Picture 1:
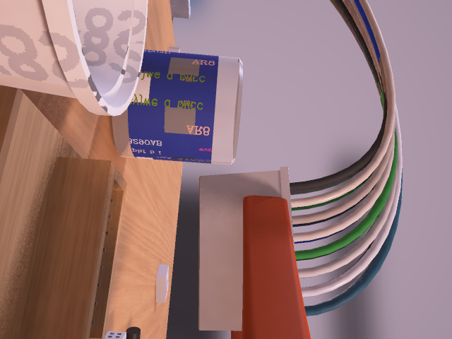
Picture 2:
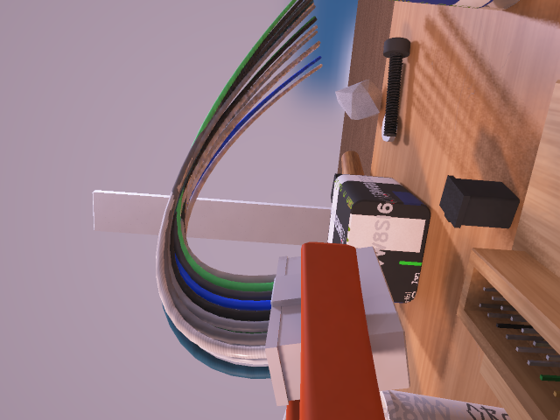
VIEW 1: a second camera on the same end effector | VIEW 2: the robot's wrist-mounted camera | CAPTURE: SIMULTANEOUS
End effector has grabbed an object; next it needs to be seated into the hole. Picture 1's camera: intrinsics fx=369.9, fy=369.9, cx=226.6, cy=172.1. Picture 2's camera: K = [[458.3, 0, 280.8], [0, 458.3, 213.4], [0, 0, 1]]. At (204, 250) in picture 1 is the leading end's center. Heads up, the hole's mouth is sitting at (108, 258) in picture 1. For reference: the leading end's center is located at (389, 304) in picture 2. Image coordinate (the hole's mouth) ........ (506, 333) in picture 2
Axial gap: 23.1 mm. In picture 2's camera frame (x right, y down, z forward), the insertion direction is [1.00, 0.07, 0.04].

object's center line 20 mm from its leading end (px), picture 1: (283, 247)
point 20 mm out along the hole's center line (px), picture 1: (190, 263)
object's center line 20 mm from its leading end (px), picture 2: (290, 316)
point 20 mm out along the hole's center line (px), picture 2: (407, 326)
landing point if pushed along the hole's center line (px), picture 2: (501, 312)
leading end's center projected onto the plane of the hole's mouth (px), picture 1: (112, 244)
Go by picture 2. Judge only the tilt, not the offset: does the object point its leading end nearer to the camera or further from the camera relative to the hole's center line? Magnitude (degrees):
nearer, 11 degrees
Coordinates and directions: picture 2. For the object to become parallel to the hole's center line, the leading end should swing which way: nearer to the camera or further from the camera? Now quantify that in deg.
further, 11 degrees
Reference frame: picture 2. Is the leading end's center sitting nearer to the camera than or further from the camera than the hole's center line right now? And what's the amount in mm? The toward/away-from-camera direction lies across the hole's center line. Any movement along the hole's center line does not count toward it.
further, 1.7 mm
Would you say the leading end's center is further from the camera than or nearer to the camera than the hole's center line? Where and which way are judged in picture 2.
further
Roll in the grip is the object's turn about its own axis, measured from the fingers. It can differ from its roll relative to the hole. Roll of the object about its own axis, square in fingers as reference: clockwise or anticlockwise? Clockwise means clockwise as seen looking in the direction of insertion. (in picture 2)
anticlockwise
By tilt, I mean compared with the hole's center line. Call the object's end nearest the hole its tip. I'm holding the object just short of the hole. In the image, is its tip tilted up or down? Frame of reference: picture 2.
Up
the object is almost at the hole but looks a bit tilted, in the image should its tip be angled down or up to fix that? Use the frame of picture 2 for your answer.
its tip should be angled down.
